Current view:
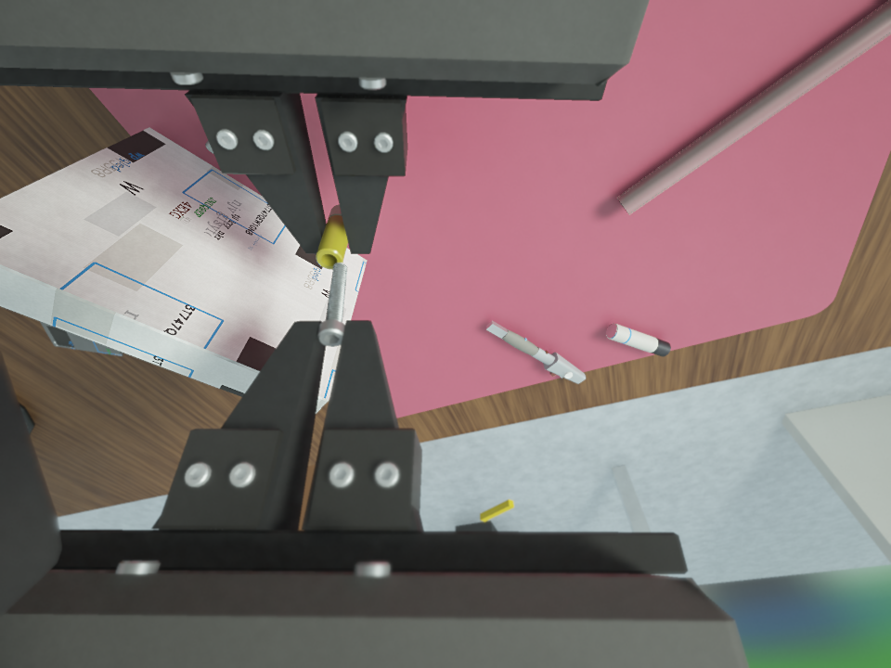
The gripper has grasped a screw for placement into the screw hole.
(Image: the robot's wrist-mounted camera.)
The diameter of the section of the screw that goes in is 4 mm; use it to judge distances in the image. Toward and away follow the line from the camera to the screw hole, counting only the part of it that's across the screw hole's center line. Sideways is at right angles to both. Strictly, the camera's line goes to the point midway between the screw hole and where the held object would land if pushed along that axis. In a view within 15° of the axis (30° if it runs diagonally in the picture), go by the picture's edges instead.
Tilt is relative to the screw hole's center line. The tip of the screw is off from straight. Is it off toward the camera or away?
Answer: away
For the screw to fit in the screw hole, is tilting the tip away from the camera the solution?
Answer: No
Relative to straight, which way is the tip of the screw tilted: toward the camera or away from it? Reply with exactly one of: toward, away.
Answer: away
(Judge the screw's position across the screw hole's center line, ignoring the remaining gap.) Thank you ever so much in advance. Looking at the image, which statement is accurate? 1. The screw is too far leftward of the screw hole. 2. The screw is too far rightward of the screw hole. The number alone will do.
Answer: 2
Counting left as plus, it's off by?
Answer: -3.3 mm
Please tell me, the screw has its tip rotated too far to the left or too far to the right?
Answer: Too far to the left.
